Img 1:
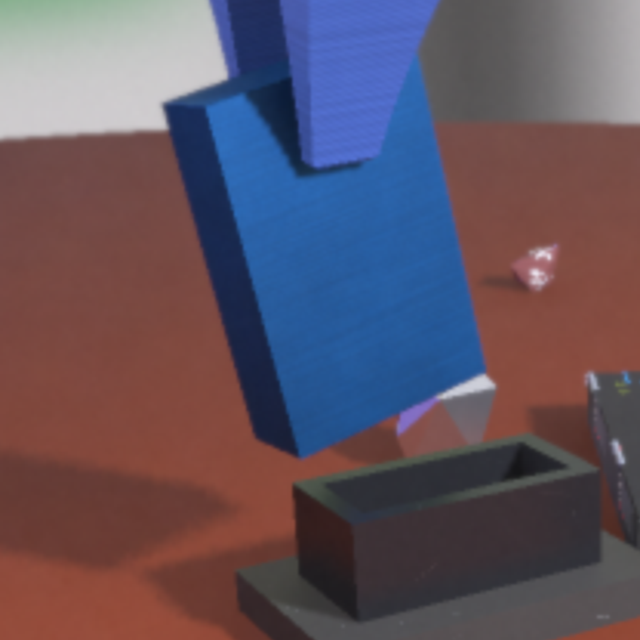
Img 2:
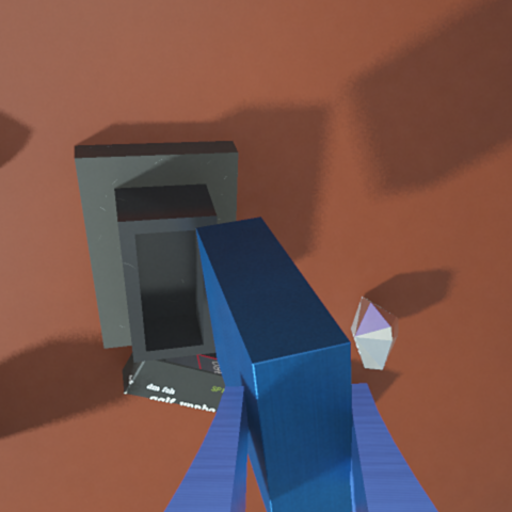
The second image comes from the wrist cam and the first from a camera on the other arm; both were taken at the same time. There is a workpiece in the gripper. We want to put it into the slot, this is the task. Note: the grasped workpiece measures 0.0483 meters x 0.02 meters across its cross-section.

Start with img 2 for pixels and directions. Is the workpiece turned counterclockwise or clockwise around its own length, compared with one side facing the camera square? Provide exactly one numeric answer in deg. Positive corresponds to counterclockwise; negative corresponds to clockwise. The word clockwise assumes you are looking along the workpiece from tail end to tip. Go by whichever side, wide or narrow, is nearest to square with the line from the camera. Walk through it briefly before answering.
Across its tip, its midline runs from [207, 298] to [268, 286]
Square to the camera, that would run from [209, 305] to [266, 279]
So it's rolled about 15° clockwise
=> -15

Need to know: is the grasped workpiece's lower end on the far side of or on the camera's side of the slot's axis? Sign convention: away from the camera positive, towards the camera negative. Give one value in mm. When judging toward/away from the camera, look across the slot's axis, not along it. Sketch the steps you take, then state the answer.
Img 2: tip at [238, 292], slot at [172, 294]
Img 1: tip at [371, 405], slot at [446, 475]
Let g be the gap along the axis, d the offset away from img 2's camera, and s the offset to the right in img 2
s ≈ 20.8 mm
In img 2 it looks 3.2 mm out along the axis: 0.62 g + 0.79 d - 0.07 s = 3.2
In img 1 it looks 15.6 mm out along the axis: 0.94 g + 0.21 d + 0.26 s = 15.6
Solving: g = 11.6 mm, d = -3.2 mm
=> -3.2

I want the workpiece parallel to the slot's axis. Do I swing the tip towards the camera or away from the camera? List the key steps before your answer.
Tip at [238, 292]
50 mm back along its center line: [278, 379]
If it were straight, that would be at [276, 408]
The difference has a component of 24.5 px towards the camera
At about 2.56 px/mm, that's 24.5 / 2.56 = 9.6 mm
Its tail end leans asin(9.6 / 50) = 11° that way, so its tip points away from the camera
=> Towards

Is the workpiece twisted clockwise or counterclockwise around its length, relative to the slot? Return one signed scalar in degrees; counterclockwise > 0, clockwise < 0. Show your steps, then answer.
Across its tip, its midline runs from [207, 298] to [268, 286]
Matched to the slot, that would run from [207, 295] to [268, 289]
So it's rolled about 6° counterclockwise
=> 6

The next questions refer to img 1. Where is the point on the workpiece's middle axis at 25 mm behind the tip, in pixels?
[345, 298]

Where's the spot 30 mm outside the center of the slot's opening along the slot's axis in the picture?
[441, 336]

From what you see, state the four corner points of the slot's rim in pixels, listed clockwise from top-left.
[320, 484], [521, 441], [571, 467], [363, 513]

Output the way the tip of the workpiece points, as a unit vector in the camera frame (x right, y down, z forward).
[0.20, 0.82, 0.53]

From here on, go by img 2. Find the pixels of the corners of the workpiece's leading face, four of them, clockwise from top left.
[195, 227], [260, 216], [274, 348], [217, 361]

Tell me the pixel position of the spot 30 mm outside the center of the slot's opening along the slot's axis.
[184, 355]

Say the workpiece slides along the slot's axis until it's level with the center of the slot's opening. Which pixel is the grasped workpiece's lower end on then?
[231, 271]

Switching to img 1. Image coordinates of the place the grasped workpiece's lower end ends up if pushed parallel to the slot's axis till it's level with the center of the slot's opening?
[374, 456]
